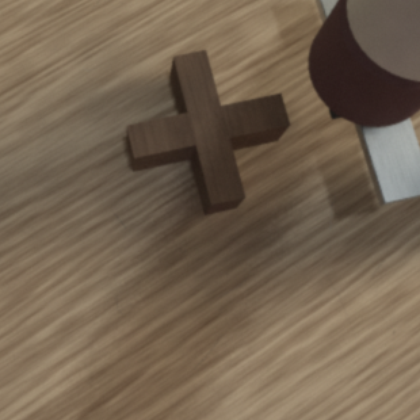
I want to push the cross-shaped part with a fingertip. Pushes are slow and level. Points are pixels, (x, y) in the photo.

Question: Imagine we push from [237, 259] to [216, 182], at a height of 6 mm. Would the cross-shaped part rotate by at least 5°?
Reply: No.
